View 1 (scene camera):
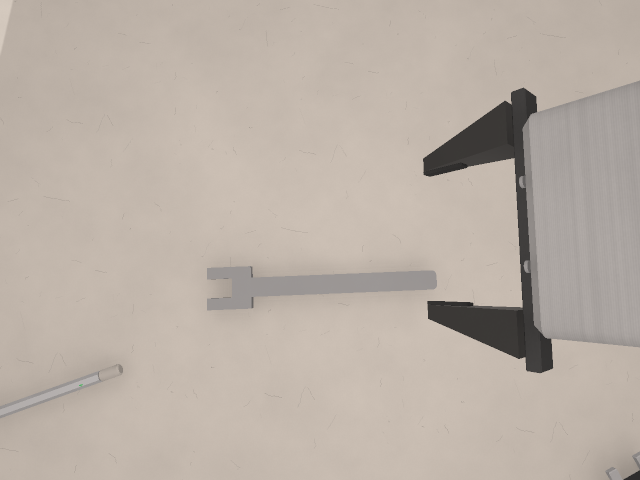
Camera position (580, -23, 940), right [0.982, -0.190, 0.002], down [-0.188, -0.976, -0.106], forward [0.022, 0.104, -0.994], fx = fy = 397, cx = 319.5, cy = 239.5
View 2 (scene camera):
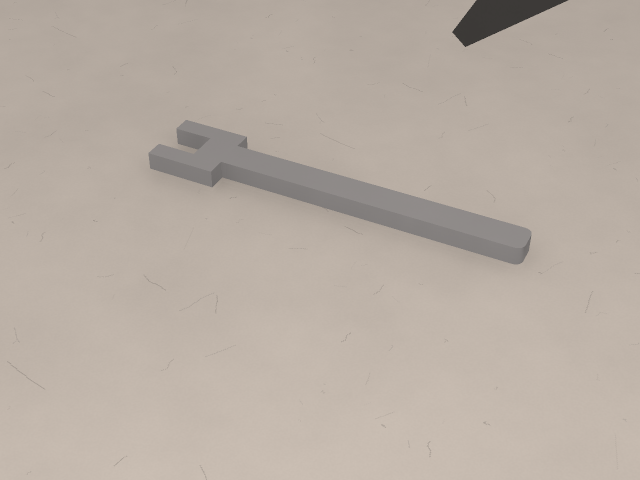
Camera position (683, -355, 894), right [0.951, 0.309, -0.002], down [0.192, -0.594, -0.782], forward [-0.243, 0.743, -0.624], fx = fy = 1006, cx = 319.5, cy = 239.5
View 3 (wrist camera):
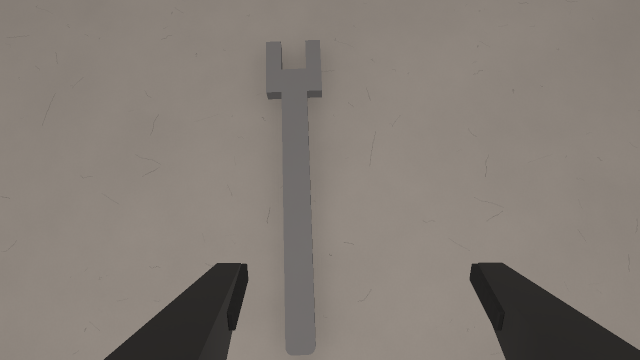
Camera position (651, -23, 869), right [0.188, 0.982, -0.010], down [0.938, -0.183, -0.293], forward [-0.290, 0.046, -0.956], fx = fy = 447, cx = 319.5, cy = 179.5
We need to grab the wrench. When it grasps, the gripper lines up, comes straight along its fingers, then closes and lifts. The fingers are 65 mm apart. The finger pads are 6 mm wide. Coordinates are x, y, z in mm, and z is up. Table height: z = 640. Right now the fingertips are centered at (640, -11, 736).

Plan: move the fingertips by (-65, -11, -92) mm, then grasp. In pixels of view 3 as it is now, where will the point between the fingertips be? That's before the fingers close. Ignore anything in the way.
(299, 169)

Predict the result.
It's held firmly, and lifts cleanly.

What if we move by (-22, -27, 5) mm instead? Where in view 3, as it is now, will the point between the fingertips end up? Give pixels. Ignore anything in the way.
(255, 211)

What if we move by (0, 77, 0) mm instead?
(609, 221)
